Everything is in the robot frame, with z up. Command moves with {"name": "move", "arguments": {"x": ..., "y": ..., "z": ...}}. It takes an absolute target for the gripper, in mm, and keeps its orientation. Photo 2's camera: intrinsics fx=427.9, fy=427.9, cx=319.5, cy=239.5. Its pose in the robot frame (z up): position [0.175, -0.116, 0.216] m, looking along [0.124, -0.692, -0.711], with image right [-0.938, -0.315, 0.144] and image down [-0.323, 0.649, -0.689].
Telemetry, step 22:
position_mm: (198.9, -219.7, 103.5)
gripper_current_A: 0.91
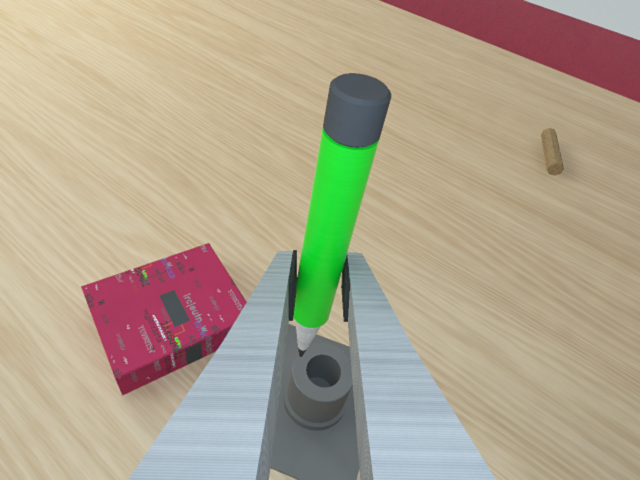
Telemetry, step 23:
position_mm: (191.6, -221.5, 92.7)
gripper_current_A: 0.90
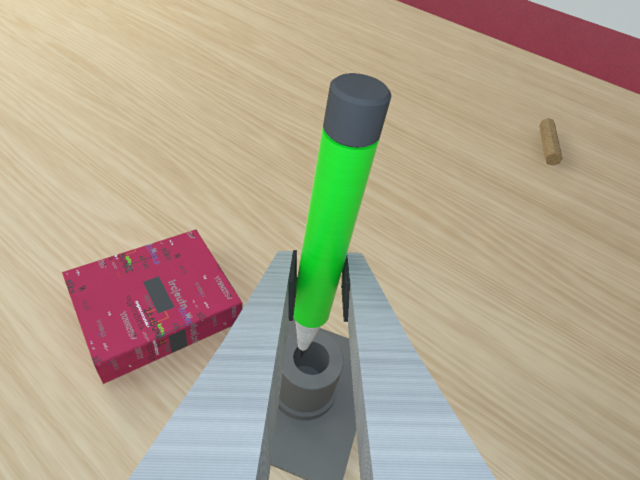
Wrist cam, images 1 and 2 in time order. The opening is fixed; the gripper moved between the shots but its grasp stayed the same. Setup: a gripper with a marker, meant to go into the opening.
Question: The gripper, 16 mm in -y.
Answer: {"name": "move", "arguments": {"x": 191.6, "y": -237.5, "z": 92.7}}
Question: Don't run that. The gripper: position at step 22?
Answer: (198.9, -219.7, 103.5)
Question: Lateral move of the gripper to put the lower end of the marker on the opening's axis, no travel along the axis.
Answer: {"name": "move", "arguments": {"x": 186.6, "y": -222.6, "z": 92.7}}
